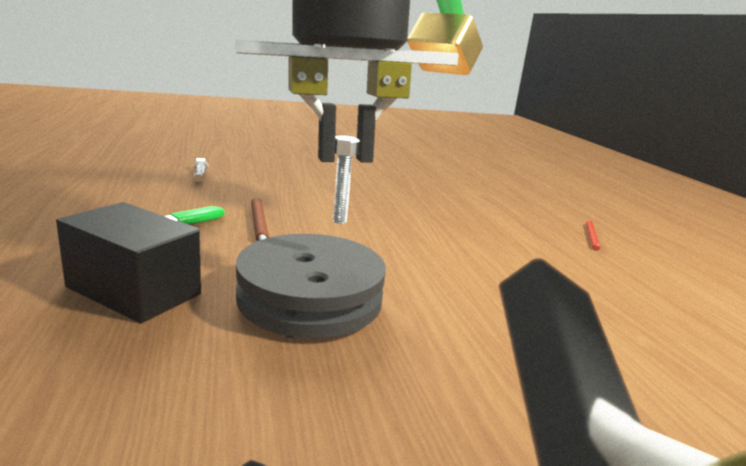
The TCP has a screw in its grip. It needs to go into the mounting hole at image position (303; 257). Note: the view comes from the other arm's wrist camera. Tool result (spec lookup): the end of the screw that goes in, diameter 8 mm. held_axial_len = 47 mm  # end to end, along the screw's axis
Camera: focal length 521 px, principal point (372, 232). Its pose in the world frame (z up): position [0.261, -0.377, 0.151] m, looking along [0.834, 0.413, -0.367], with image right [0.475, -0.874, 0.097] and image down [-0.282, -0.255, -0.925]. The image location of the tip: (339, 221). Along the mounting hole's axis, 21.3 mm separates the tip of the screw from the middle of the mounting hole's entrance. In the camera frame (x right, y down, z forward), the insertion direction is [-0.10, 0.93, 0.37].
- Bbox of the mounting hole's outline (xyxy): [295, 253, 312, 260]
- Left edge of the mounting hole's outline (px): (295, 256)
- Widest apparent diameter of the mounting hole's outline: 17 px
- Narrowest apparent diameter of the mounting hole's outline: 7 px
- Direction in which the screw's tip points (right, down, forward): [-0.10, 0.93, 0.35]
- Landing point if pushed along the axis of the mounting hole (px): (336, 256)
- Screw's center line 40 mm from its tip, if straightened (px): (345, 151)

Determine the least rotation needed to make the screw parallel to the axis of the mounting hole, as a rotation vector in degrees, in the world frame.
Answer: [0, -1, 0]

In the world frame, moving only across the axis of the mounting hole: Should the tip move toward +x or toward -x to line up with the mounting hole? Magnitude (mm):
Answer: -x, 13 mm

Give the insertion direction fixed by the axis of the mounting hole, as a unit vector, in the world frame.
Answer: [0.00, 0.00, -1.00]

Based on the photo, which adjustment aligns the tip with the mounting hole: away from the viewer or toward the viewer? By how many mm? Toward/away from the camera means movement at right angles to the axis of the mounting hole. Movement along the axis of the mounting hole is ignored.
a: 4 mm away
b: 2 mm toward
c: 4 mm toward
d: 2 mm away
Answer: c

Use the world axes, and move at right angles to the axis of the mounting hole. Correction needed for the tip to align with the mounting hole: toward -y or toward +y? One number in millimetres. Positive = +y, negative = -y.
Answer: 14
